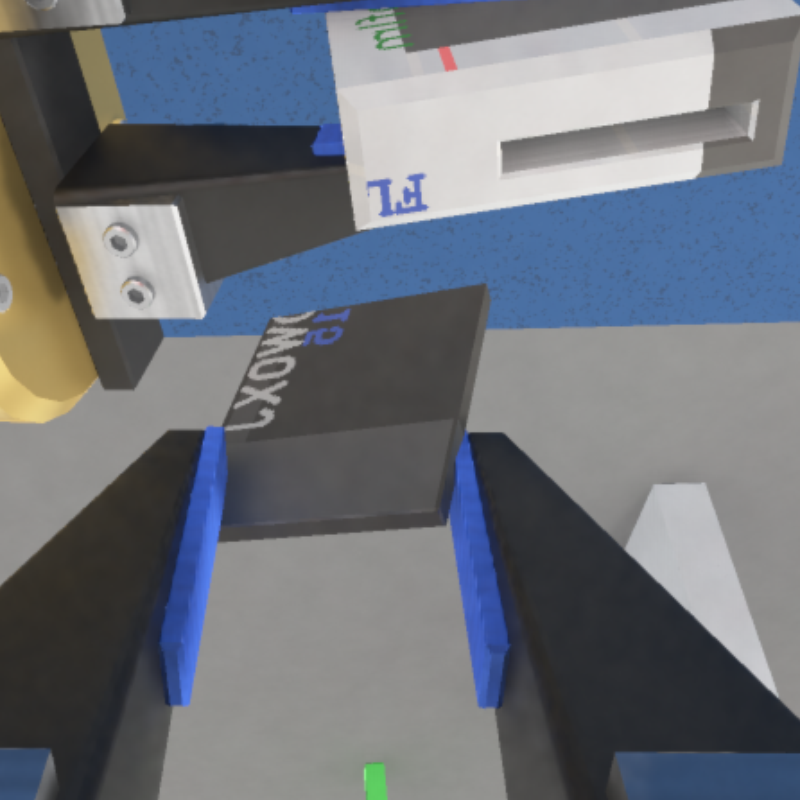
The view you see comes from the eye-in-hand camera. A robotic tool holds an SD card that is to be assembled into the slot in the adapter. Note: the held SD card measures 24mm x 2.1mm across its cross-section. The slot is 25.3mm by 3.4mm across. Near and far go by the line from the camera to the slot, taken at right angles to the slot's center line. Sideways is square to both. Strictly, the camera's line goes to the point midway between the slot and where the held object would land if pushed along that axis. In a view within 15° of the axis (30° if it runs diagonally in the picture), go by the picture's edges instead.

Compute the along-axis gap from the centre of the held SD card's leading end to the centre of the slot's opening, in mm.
7 mm
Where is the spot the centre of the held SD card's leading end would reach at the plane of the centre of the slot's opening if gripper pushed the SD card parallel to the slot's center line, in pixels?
(371, 272)
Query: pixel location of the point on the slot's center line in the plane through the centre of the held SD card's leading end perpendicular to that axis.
(646, 172)
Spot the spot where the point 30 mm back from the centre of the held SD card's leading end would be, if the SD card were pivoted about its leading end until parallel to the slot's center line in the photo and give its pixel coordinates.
(407, 505)
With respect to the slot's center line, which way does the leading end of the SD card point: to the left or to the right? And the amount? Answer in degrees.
right, 16°
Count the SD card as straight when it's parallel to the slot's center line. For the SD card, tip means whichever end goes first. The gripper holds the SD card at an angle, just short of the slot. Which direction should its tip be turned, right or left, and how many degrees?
Left, 16 degrees
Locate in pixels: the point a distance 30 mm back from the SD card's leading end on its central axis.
(309, 512)
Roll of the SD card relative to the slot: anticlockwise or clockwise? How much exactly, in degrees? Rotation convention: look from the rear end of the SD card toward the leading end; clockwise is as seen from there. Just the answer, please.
anticlockwise, 11°
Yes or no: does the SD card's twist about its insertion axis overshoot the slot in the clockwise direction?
No
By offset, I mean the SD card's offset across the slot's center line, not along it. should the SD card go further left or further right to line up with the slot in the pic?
further right
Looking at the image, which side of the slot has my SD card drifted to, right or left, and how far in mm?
Left, 29 mm
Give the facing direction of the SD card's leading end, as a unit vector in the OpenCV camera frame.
[0.21, -0.71, 0.68]
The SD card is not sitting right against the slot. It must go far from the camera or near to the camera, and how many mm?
Near to the camera, by 3 mm.
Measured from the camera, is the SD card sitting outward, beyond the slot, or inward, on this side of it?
Outward
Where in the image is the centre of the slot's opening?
(626, 140)
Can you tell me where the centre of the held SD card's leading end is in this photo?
(377, 308)
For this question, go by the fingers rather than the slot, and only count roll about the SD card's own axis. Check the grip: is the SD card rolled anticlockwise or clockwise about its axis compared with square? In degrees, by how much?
anticlockwise, 19°
